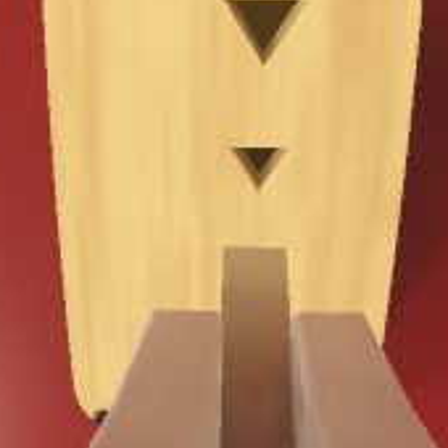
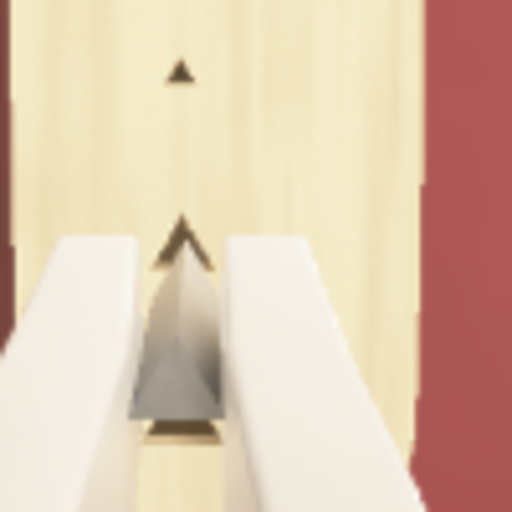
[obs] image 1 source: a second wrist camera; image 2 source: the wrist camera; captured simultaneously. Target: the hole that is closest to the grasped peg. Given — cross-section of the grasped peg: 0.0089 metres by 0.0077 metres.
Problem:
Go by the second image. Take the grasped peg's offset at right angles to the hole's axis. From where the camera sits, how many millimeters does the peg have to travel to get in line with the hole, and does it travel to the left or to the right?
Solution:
1.2 mm, to the left
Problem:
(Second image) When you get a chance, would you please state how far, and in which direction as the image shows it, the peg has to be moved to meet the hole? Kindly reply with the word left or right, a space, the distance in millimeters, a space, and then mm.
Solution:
left 1.2 mm
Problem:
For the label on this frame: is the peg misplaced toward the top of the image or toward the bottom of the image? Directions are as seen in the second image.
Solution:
Top
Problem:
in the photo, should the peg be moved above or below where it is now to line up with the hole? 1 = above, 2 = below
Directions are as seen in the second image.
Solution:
2
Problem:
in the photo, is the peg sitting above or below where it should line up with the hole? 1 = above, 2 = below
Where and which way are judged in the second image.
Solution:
1
